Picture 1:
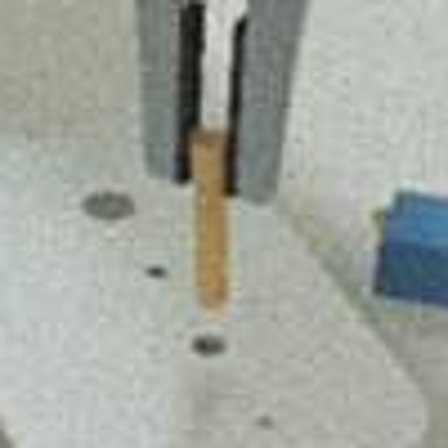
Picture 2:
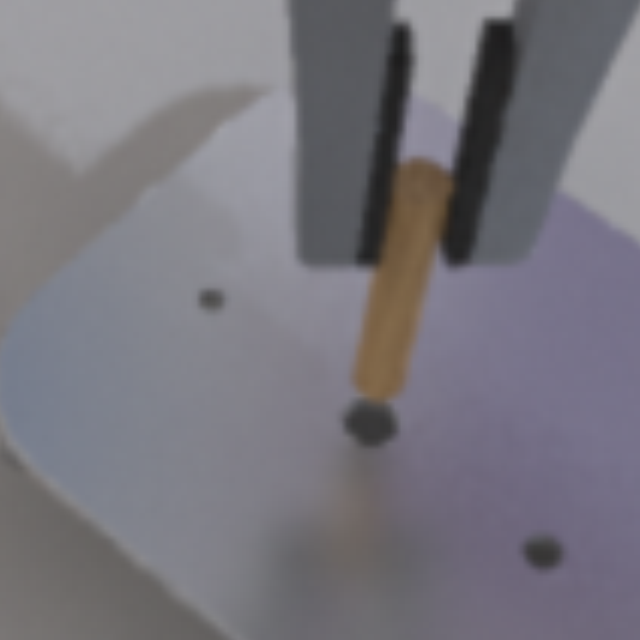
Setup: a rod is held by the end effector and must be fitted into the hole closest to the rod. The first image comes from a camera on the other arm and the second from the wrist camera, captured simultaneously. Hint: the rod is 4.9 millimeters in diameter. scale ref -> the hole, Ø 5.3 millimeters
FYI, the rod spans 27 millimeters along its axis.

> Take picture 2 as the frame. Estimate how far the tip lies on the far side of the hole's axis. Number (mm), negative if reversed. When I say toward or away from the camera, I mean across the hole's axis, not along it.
-0.1

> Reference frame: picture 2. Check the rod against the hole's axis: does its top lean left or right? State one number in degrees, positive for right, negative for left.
1

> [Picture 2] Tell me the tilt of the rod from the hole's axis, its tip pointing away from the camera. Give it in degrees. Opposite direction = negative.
-4

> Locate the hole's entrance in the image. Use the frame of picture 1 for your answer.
(208, 344)

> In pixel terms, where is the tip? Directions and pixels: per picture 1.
(211, 300)

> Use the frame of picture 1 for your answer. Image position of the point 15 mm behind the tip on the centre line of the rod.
(210, 212)

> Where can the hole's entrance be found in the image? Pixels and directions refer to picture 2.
(370, 420)

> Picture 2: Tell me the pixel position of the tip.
(378, 378)

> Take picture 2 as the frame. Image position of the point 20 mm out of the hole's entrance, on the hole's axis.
(392, 304)

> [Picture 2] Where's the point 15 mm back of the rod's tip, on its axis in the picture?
(400, 276)

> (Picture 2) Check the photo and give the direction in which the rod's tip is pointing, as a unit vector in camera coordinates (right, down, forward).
[-0.05, 0.60, 0.80]

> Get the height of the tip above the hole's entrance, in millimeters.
7.8

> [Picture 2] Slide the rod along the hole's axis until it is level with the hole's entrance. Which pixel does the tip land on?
(370, 421)

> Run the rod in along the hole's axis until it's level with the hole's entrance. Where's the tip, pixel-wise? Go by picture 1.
(208, 344)

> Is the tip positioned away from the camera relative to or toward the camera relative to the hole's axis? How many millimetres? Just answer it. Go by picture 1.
0.1 mm away
